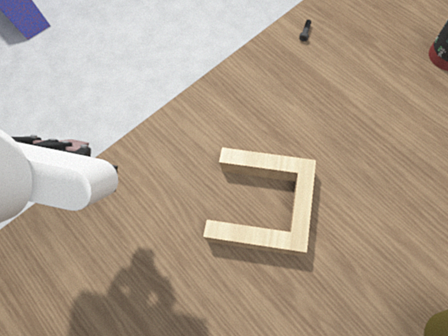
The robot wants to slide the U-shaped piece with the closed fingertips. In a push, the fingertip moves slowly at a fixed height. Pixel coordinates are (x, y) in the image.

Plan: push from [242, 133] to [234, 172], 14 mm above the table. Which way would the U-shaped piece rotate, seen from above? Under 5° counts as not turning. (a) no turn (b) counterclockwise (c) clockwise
b
